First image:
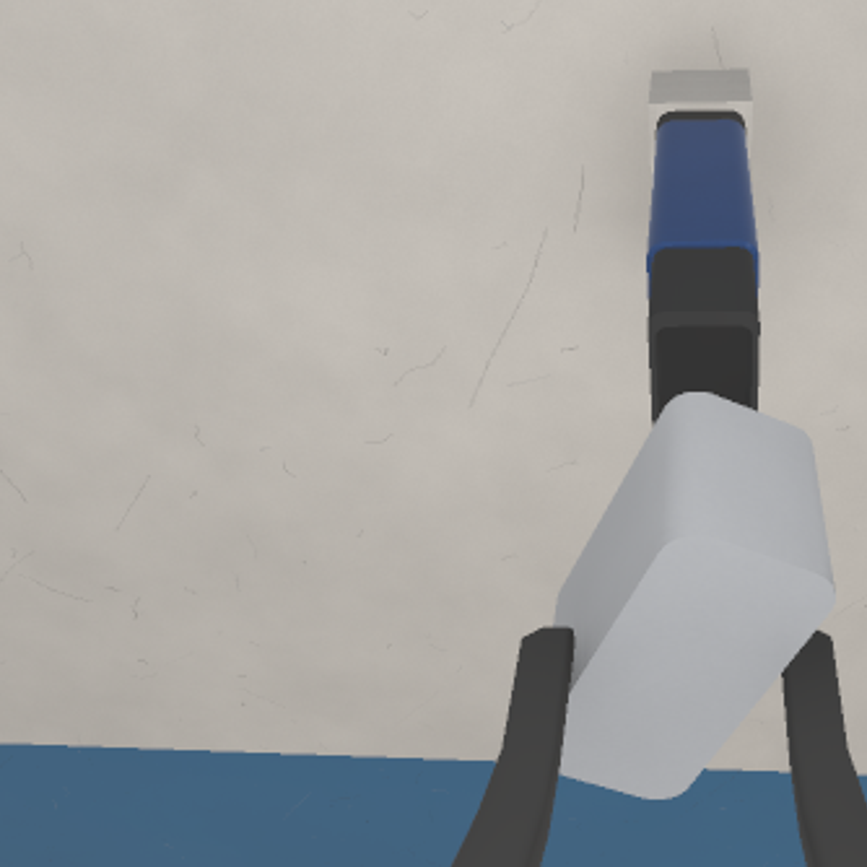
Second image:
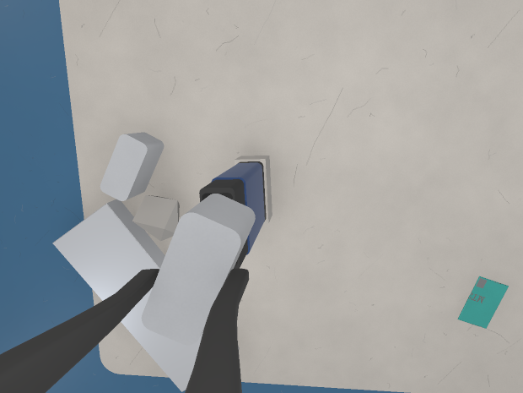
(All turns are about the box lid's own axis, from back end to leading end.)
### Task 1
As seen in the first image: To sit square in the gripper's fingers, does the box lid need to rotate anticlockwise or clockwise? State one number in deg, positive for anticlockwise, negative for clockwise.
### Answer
26
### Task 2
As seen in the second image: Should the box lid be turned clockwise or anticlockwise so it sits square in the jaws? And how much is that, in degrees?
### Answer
Anticlockwise, 26°
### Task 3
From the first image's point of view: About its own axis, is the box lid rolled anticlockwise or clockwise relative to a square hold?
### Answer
Clockwise
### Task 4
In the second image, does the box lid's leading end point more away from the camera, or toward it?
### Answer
Away
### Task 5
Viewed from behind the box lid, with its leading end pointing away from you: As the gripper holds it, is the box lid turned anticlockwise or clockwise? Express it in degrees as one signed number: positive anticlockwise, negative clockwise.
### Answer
-26
